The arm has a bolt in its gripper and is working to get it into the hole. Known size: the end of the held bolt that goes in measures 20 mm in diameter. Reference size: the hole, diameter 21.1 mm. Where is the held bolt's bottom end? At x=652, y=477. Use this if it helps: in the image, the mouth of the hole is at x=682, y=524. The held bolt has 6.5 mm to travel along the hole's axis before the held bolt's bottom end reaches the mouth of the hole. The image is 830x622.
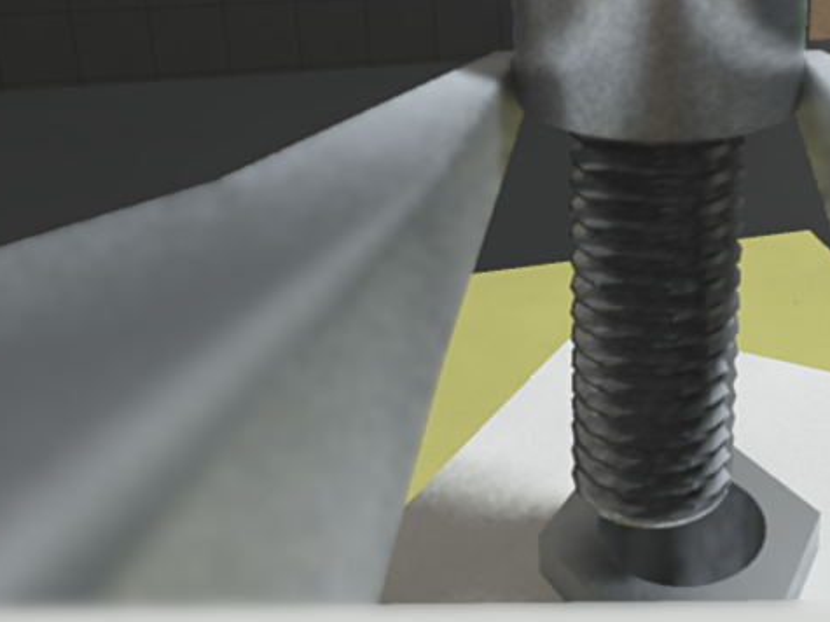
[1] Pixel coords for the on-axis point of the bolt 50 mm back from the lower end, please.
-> x=658, y=90

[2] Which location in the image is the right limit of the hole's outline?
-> x=766, y=524

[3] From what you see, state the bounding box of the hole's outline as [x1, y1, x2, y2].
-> [597, 469, 766, 587]

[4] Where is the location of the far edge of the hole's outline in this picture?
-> x=681, y=469

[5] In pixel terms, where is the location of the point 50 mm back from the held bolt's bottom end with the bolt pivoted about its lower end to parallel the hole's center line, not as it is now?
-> x=654, y=91

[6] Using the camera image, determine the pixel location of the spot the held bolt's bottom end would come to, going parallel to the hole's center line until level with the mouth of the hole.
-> x=651, y=521

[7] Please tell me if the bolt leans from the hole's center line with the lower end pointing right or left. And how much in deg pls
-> left, 1 degree

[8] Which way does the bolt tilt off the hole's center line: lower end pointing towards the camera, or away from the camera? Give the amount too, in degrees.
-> 0 degrees

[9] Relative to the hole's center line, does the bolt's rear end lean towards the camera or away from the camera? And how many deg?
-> 0 degrees
